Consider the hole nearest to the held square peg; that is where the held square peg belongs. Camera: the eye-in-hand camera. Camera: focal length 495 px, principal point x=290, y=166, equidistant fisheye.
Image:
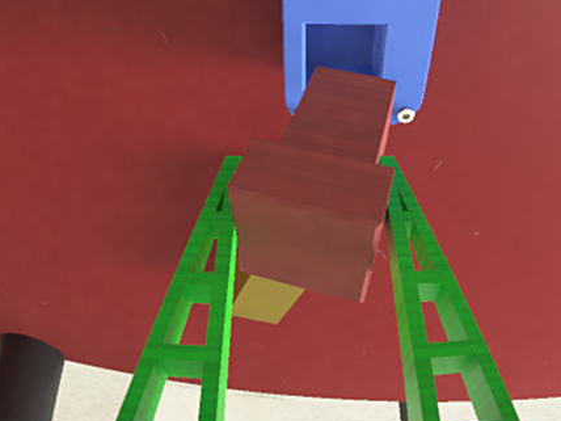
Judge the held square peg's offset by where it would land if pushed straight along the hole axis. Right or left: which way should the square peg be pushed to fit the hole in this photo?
It should be pushed to the left.
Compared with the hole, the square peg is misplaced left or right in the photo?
Right
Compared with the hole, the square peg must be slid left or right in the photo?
Left
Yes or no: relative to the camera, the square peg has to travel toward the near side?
Yes
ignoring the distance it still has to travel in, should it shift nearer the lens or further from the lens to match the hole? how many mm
nearer the lens, 7 mm
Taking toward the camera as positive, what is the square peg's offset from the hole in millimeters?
-7 mm
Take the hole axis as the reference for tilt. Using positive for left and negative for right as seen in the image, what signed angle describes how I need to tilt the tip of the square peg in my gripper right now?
17°
